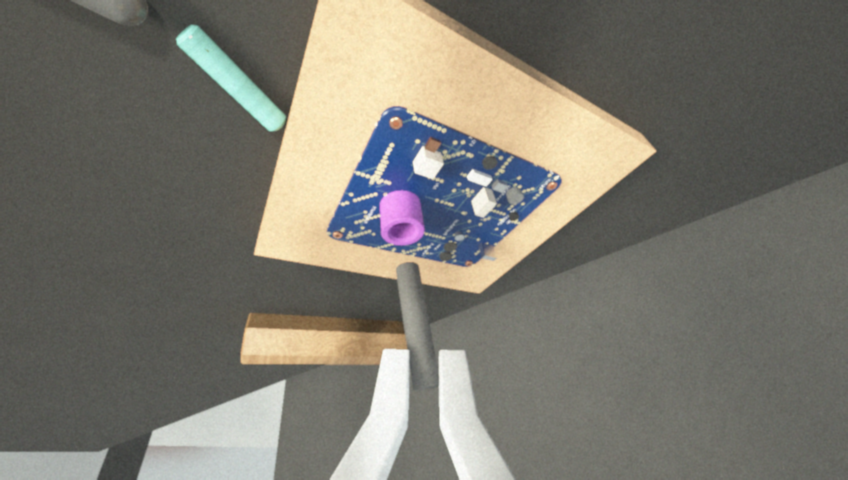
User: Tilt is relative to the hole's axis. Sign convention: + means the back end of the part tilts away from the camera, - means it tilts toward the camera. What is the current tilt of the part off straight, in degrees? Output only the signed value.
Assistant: +7

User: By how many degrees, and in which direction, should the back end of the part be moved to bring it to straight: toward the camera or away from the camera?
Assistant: 7°, toward the camera

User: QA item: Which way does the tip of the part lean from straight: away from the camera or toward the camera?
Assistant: The tip leans 7° toward the camera.

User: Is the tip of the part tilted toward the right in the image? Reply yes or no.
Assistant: no

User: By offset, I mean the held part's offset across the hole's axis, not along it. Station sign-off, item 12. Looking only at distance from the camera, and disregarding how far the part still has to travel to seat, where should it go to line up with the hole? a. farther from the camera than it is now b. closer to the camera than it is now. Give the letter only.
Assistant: b
